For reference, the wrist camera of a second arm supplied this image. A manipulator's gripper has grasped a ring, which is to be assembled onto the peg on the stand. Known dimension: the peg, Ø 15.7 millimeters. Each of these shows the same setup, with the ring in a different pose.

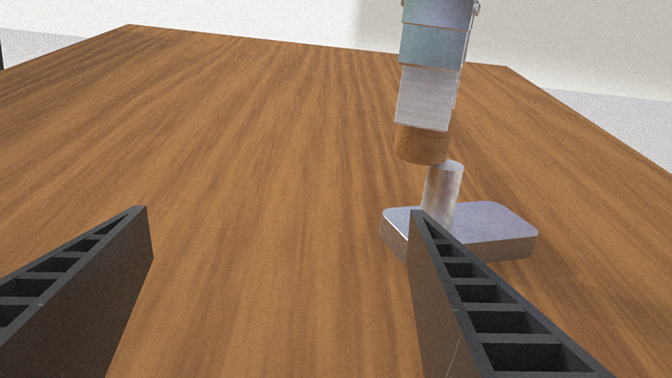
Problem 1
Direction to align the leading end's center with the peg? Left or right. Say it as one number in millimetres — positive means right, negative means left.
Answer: 12.4

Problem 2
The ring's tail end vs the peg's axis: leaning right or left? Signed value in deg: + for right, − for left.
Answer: 1

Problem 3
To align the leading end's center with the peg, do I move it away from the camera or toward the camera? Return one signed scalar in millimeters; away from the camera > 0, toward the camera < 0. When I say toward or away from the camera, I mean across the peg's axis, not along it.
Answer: -4.5

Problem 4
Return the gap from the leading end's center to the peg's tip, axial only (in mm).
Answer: 1.1 mm

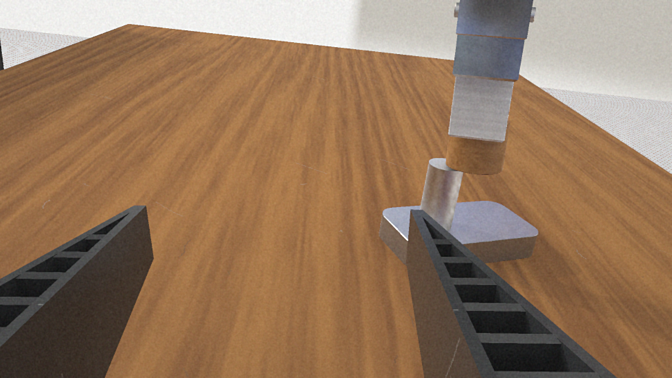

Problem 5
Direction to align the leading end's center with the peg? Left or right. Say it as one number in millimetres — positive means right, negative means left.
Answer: -11.7

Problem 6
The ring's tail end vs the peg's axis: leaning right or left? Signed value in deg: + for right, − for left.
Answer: -4

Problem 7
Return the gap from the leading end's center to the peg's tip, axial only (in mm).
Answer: 1.3 mm

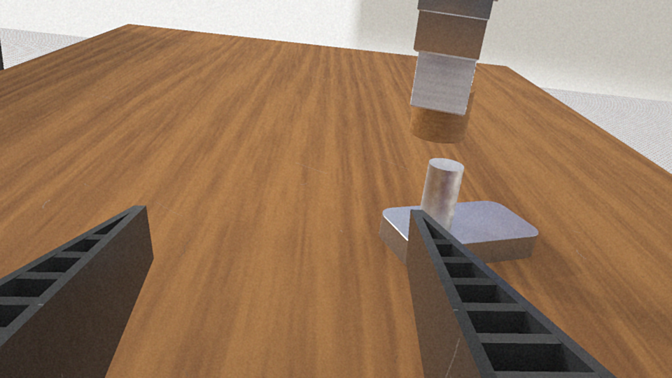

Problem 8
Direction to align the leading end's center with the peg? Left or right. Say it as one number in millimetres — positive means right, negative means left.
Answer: 6.7

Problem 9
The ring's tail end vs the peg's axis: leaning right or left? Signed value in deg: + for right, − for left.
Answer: 0

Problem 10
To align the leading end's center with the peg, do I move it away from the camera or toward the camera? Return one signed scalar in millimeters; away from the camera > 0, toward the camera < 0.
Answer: -0.7

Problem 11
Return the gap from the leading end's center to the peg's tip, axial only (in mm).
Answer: 13.2 mm

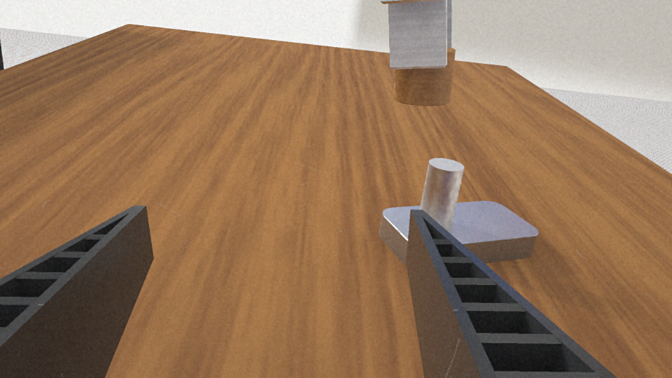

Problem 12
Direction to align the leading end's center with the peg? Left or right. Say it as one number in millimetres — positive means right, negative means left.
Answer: 15.7

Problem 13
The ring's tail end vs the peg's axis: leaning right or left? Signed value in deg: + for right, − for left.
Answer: -6

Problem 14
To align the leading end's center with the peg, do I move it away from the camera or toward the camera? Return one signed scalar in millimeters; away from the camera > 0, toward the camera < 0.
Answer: -1.4

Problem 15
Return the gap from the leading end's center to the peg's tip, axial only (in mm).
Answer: 26.7 mm

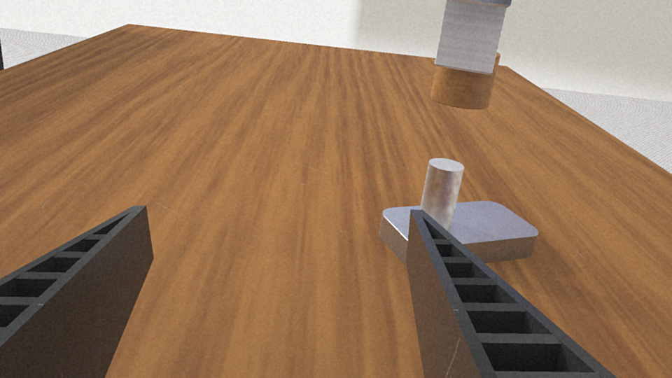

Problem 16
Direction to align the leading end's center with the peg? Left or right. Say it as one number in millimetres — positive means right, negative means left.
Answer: 0.0

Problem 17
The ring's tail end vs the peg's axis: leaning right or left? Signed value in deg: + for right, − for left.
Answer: 0

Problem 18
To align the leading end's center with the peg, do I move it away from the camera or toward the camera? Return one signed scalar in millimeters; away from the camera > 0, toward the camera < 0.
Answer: 0.0

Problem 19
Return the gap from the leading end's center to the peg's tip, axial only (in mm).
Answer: 28.9 mm

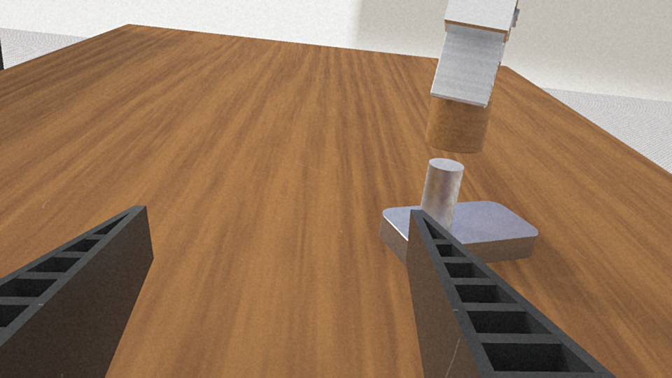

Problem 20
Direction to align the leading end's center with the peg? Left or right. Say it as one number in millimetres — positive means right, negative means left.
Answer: -1.4

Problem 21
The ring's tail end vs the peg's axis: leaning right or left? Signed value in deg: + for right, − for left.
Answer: -2

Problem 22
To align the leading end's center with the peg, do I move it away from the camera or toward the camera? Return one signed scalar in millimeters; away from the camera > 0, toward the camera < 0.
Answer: 6.3

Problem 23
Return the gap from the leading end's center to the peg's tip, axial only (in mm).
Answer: 11.4 mm

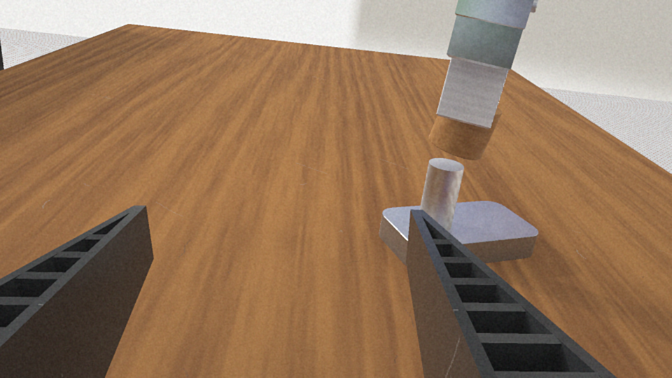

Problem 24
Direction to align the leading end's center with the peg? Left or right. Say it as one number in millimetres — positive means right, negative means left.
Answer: -2.0

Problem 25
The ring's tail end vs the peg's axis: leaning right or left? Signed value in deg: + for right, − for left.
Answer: 11

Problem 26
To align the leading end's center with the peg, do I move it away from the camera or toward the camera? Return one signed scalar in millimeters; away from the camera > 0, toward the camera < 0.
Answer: -1.3

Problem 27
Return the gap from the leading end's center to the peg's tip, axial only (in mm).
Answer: 8.2 mm

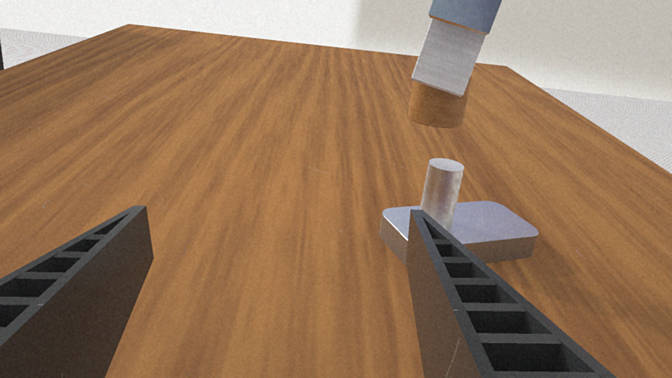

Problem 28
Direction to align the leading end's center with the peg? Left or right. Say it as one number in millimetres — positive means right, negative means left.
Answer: 8.7

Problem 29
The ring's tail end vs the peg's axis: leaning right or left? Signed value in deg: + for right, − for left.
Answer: -1

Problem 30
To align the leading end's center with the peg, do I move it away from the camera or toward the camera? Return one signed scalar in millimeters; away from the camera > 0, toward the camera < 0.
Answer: -8.0

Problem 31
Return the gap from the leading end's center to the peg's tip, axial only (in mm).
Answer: 17.4 mm
